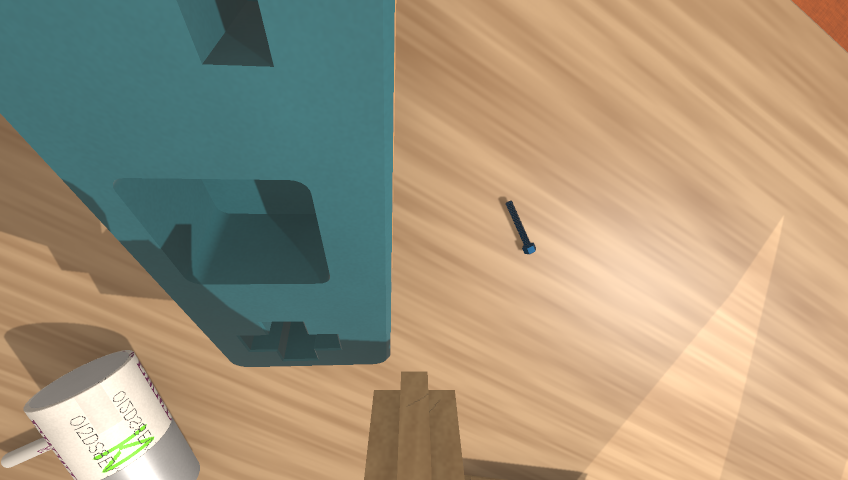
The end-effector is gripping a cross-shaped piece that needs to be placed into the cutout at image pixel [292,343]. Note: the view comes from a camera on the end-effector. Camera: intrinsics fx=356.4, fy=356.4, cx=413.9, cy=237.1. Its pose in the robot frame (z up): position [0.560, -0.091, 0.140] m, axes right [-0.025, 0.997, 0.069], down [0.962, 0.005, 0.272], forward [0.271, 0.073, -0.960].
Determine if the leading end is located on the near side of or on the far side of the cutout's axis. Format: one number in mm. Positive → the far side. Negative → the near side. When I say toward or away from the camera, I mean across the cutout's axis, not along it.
6.8

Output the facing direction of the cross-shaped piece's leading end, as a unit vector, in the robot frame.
[-0.26, 0.06, -0.96]

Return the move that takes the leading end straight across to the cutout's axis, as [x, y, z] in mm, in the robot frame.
[-8.4, -37.5, 5.9]

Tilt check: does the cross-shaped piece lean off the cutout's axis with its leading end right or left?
right

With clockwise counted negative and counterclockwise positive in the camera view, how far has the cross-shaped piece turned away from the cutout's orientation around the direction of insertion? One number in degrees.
+3°

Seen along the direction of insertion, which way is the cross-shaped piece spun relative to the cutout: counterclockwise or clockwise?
It's spun counterclockwise.

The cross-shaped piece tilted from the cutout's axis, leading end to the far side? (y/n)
yes

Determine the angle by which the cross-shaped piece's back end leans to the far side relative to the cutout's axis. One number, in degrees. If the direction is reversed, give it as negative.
-19

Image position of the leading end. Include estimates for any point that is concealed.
(414, 398)

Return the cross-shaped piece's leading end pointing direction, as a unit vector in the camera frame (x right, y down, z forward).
[0.00, -0.51, 0.86]

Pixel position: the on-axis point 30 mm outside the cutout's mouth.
(271, 457)

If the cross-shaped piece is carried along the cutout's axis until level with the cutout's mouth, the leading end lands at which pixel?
(412, 353)
